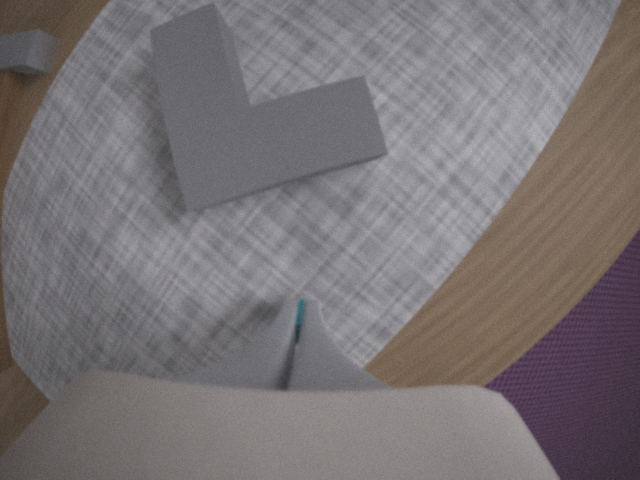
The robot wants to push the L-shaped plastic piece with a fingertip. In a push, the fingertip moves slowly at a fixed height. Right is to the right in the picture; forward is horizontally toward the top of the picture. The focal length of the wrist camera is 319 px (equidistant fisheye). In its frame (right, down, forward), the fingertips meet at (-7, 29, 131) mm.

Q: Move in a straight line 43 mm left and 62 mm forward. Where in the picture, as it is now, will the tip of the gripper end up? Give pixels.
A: (198, 162)

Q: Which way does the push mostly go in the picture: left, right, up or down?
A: up

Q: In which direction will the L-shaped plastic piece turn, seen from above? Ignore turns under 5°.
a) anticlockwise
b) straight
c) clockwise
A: c

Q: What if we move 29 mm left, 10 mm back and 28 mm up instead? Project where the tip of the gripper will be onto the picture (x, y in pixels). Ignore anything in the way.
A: (216, 360)
